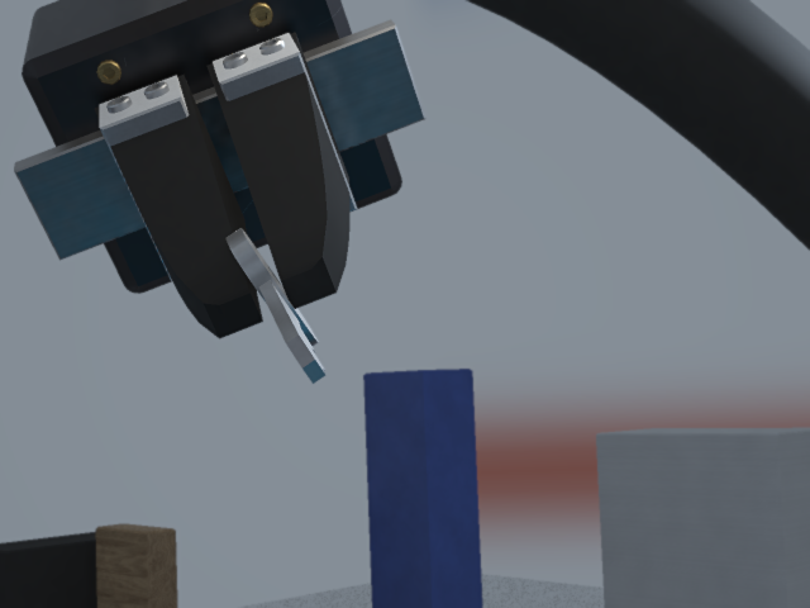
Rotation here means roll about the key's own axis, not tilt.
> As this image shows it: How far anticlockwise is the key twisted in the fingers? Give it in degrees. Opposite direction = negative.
+12
